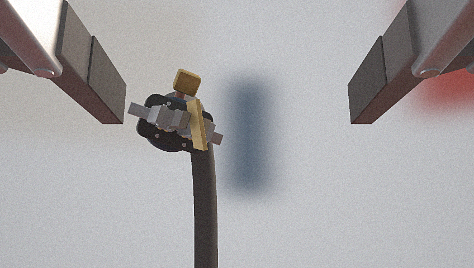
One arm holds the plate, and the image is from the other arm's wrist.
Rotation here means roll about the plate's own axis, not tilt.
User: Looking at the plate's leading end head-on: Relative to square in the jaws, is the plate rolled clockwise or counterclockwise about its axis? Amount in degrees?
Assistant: counterclockwise, 29 degrees
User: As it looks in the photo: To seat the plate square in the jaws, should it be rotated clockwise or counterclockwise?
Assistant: clockwise
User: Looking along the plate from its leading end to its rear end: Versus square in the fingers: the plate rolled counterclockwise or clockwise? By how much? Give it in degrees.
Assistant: counterclockwise, 29 degrees
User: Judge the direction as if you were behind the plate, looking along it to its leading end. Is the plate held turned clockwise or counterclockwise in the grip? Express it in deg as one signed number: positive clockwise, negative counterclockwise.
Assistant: 29
